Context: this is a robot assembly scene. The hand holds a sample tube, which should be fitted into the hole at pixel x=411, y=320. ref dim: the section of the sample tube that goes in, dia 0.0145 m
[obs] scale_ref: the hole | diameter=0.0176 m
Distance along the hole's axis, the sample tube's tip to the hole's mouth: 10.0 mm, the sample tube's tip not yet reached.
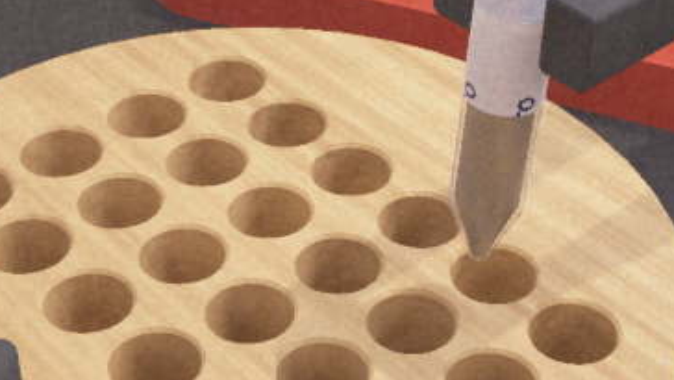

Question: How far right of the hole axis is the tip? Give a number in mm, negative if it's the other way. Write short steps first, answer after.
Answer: Tip at (477, 255), hole at (411, 320)
Gap along the axis ≈ 10.0 mm
Pushed straight in, it lands at (474, 294)
Its miss has a component of 61.2 px right
Scale that way ≈ 5.08 px/mm
Offset = 61.2 / 5.08 = 12.0 mm
=> 12.0
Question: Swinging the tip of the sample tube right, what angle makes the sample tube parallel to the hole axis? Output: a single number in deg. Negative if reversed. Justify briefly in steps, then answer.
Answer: Tip at (477, 255)
50 mm back along its center line: (514, 24)
If it were straight, that would be at (497, 26)
The difference has a component of 17.1 px right
At about 5.89 px/mm, that's 17.1 / 5.89 = 2.9 mm
Its upper end leans asin(2.9 / 50) = 3° that way, so its tip points left
=> 3
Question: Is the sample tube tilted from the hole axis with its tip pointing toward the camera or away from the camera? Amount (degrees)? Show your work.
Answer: Tip at (477, 255)
50 mm back along its center line: (514, 24)
If it were straight, that would be at (497, 26)
The difference has a component of 3.9 px away from the camera
At about 3.15 px/mm, that's 3.9 / 3.15 = 1.2 mm
Its upper end leans asin(1.2 / 50) = 1° that way, so its tip points toward the camera
=> toward, 1°
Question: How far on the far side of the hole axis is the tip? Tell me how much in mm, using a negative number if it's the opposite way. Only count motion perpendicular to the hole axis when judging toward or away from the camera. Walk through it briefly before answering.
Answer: Tip at (477, 255), hole at (411, 320)
Gap along the axis ≈ 10.0 mm
Pushed straight in, it lands at (474, 294)
Its miss has a component of 30.3 px away from the camera
Scale that way ≈ 3.39 px/mm
Offset = 30.3 / 3.39 = 8.9 mm
=> 8.9
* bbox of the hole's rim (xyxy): [366, 290, 456, 351]
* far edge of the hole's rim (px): (413, 290)
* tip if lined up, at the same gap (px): (413, 281)
